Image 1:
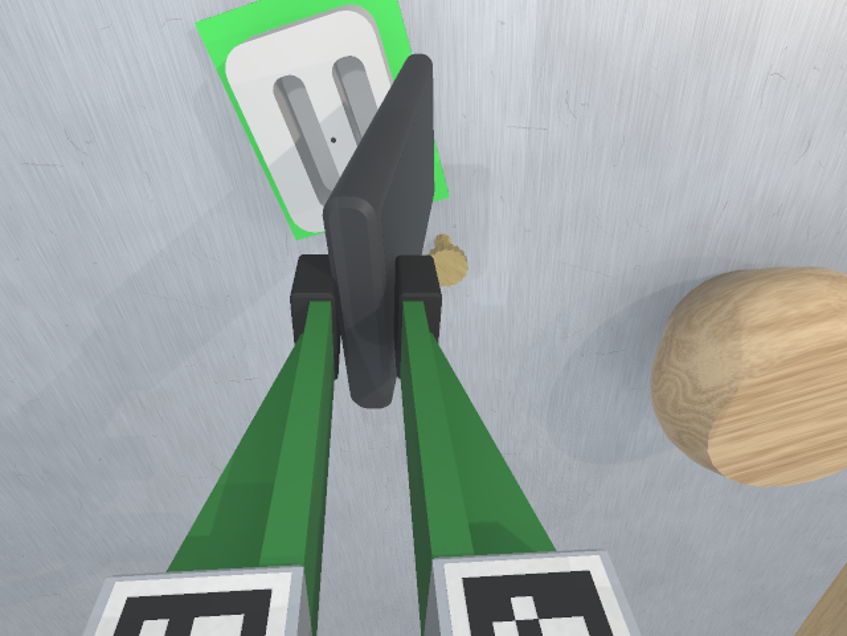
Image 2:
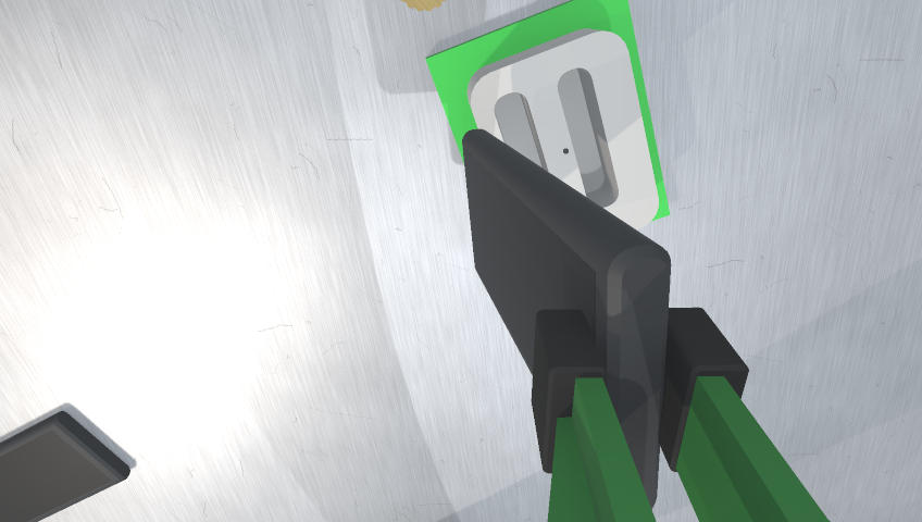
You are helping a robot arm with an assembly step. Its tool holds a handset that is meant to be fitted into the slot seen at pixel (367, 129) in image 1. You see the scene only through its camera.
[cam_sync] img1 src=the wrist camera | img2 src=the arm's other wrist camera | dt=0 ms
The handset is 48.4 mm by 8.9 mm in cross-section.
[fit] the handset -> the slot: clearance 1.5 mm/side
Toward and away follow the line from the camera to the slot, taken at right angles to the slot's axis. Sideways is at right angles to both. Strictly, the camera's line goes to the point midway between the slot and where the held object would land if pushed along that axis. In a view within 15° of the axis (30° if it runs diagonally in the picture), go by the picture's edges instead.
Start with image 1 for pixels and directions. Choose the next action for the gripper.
Swing the handset's rear end 8° right and 3° to the near side, pivoting on its tip. Turn it 14° counterclockwise, as seen from its rear end. Shift the handset 18.8 mm left and 6.4 mm to the far side. Then guide it straight in.
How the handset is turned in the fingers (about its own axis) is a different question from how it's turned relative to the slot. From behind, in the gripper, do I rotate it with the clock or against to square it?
with
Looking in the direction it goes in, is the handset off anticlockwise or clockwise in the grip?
anticlockwise
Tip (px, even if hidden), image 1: (420, 131)
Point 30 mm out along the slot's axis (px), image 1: (363, 155)
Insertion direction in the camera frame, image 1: [-0.04, -0.58, 0.82]
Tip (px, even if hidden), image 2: (481, 204)
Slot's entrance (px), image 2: (528, 164)
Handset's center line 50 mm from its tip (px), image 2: (527, 263)
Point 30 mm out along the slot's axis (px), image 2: (544, 190)
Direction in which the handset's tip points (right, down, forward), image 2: [-0.18, -0.37, 0.91]
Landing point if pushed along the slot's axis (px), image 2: (476, 183)
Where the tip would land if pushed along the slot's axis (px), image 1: (418, 114)
